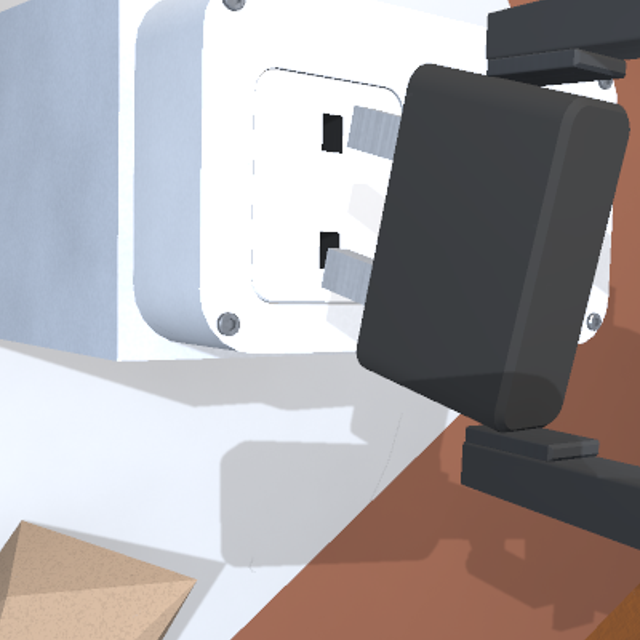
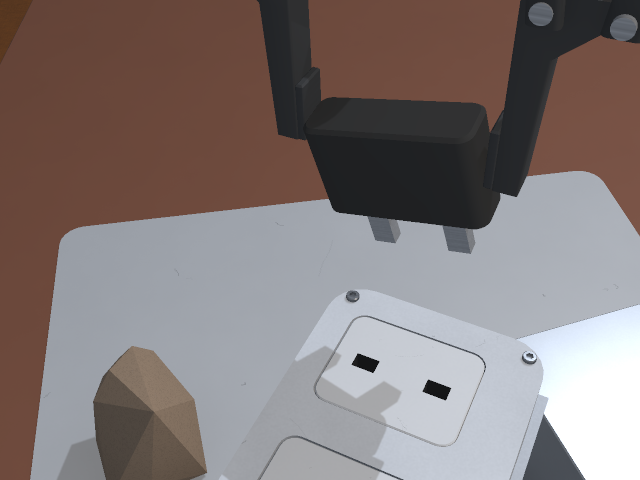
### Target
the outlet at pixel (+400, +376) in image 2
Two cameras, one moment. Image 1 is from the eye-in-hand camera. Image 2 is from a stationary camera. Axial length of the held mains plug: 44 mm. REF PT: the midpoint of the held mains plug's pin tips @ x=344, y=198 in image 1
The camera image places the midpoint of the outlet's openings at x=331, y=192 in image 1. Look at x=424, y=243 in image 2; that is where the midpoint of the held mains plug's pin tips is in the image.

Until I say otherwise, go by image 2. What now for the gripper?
Swing the held mains plug's back end 15° right and 3° to the far side, pivoting on its leading end. Move the held mains plug 3 mm left and 21 mm to the near side. Then push it straight in.

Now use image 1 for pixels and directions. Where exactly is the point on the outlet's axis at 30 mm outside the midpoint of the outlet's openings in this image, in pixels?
x=434, y=187

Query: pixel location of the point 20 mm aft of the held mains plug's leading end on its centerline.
x=436, y=229

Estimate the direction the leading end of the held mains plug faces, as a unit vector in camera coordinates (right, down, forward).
[-0.73, -0.32, 0.60]

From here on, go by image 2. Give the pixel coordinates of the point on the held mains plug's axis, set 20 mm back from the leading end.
x=409, y=189

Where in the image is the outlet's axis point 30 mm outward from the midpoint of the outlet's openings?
x=407, y=307

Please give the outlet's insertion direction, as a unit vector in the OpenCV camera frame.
[0.01, 0.72, 0.69]

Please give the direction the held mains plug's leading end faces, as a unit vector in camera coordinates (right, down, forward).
[0.28, 0.69, 0.67]

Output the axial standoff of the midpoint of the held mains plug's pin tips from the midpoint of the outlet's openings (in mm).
33 mm

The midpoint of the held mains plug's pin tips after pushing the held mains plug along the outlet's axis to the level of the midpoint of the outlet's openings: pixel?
x=415, y=321

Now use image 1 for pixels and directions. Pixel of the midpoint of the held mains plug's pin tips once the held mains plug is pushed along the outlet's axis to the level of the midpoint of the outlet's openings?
x=232, y=202

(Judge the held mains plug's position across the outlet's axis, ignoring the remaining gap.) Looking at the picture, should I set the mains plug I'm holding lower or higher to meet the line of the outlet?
higher

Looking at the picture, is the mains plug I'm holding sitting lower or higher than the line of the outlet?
lower

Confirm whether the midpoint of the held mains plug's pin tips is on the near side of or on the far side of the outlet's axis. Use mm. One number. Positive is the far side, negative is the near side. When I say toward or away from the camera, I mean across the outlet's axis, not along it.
-21
